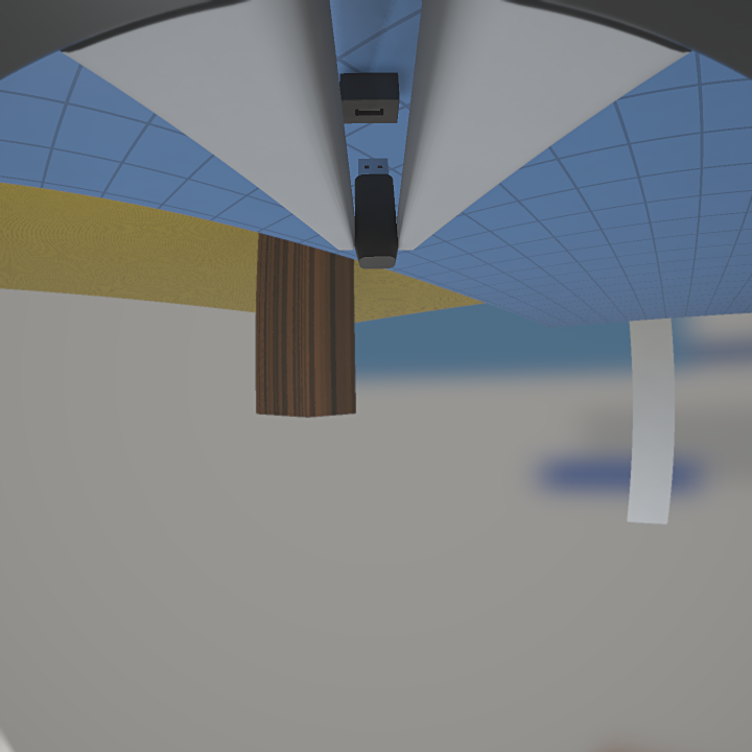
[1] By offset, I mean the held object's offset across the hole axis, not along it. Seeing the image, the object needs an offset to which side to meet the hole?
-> The left
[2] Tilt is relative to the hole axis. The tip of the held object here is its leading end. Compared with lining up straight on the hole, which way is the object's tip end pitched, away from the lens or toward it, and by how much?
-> Away from the lens, 17°
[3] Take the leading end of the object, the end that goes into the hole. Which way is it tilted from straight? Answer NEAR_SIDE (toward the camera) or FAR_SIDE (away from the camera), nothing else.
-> FAR_SIDE
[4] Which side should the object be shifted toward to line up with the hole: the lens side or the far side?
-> the far side
